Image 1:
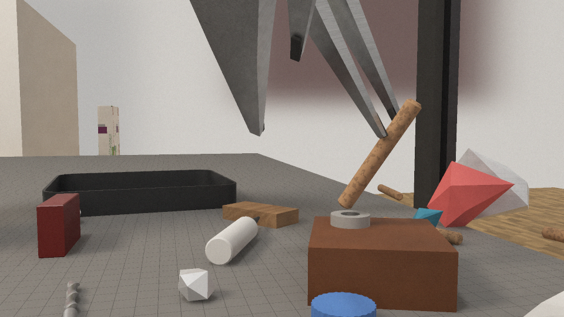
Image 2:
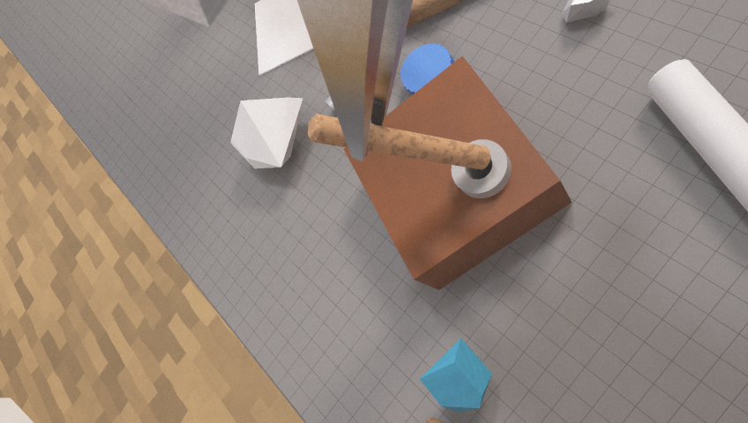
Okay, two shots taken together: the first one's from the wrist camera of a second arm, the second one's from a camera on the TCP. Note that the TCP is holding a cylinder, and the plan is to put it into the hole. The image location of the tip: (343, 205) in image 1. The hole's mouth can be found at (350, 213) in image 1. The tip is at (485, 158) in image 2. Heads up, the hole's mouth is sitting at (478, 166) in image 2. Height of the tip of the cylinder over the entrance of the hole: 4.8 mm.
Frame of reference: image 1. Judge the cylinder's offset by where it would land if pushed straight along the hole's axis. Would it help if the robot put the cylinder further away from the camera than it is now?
No
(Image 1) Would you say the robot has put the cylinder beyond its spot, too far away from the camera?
Yes
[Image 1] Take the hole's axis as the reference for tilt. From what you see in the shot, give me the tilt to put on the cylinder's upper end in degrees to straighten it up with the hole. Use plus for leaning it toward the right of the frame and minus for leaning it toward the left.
-32°
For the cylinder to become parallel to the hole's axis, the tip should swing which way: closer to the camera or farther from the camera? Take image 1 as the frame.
Closer
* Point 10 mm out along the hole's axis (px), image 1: (350, 197)
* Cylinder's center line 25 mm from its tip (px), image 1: (366, 173)
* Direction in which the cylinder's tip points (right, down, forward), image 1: [-0.49, 0.80, 0.33]
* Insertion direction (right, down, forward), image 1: [0.00, 1.00, 0.08]
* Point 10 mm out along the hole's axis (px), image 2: (470, 157)
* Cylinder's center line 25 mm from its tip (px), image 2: (434, 149)
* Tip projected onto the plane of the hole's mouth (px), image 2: (488, 162)
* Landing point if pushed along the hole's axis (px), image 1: (343, 213)
